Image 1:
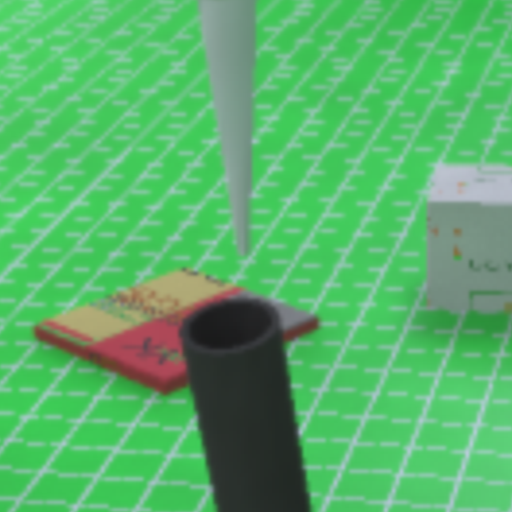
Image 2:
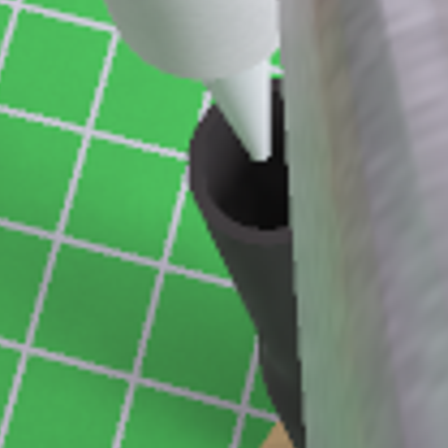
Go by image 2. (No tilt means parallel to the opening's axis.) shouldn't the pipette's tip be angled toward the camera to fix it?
yes
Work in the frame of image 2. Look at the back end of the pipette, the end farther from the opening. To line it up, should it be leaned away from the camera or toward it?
Away
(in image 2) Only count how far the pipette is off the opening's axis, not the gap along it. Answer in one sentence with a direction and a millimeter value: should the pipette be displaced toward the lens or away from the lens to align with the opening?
It should be displaced 3.8 mm away from the lens.
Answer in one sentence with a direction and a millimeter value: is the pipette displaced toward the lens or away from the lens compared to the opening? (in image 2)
It is displaced 3.8 mm toward the lens.
